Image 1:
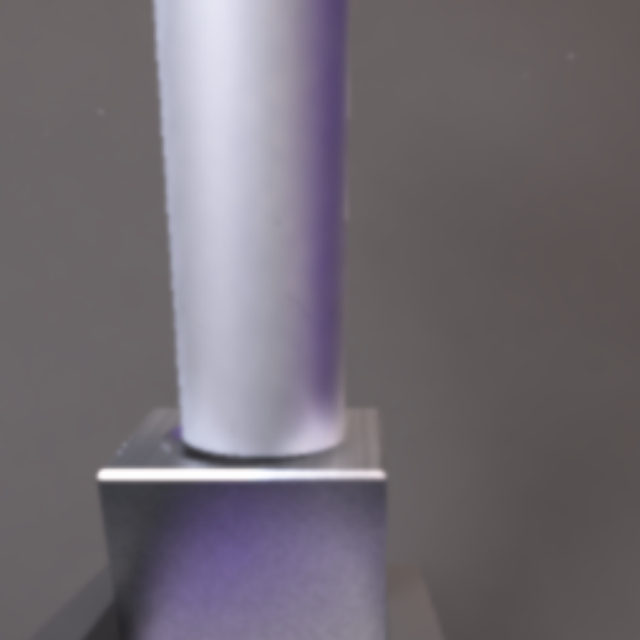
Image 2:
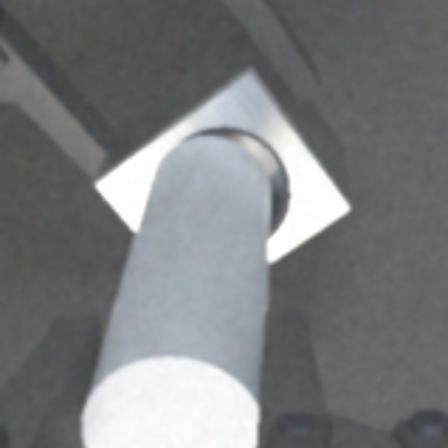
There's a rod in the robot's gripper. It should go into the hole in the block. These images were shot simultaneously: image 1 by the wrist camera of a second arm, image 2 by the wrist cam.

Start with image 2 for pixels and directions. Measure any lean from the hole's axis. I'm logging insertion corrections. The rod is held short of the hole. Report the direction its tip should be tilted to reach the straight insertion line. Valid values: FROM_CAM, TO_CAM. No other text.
FROM_CAM
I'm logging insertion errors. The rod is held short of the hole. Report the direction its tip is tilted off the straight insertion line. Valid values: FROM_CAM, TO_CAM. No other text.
TO_CAM
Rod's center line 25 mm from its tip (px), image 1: (260, 276)
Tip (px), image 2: (210, 194)
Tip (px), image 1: (264, 434)
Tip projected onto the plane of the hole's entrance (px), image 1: (264, 440)
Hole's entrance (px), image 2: (224, 193)
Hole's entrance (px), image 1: (251, 437)
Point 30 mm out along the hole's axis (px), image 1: (240, 247)
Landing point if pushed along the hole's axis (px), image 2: (210, 193)
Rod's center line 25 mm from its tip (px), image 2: (202, 244)
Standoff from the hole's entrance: 1.0 mm
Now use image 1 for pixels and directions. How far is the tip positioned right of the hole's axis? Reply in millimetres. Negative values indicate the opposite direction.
2.2
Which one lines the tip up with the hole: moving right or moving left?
Left
